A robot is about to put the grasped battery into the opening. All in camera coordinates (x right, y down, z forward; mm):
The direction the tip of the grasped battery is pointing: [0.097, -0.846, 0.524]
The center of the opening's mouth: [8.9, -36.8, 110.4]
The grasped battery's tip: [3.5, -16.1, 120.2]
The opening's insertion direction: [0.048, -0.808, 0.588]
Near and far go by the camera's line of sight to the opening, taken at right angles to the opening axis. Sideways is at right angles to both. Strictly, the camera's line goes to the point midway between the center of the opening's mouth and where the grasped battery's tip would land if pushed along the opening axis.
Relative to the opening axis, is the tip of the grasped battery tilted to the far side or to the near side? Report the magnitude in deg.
4° to the near side
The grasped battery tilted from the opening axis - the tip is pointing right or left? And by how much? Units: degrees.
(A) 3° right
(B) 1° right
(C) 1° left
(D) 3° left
A
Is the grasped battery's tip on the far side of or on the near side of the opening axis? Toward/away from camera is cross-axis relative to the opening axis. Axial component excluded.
Far side
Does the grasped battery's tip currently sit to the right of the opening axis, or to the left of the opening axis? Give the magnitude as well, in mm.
5.4 mm left
